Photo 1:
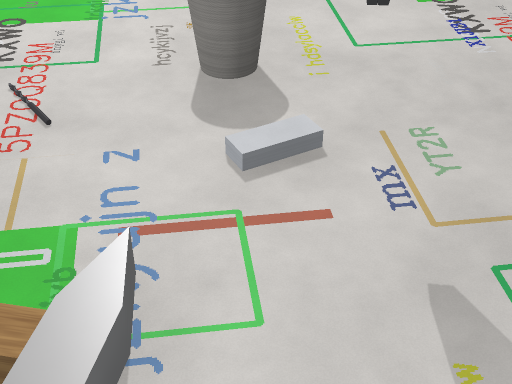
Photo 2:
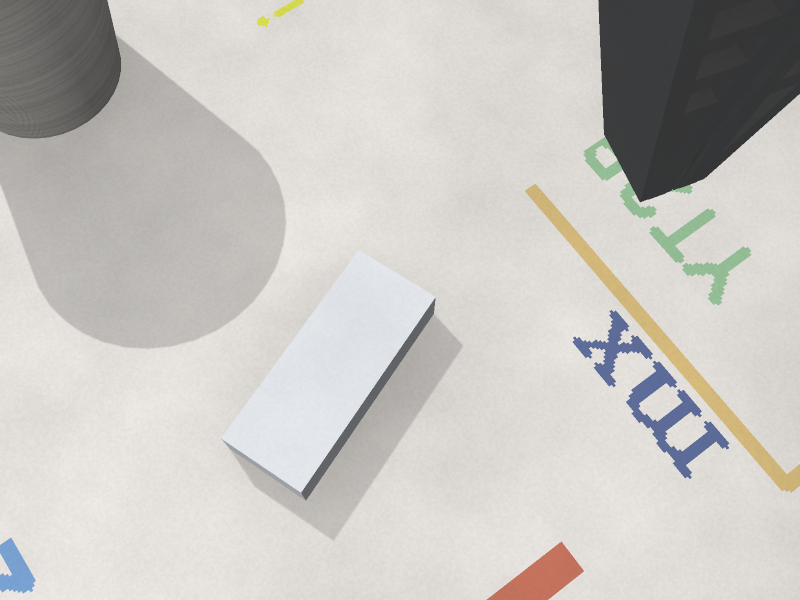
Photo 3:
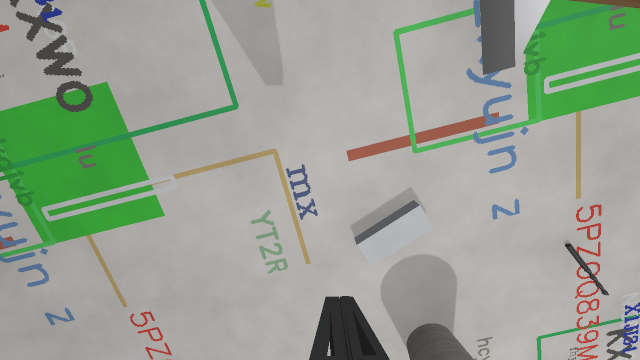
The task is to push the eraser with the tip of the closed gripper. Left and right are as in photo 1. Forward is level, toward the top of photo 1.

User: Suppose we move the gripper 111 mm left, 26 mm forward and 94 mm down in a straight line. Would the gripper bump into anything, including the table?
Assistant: No.
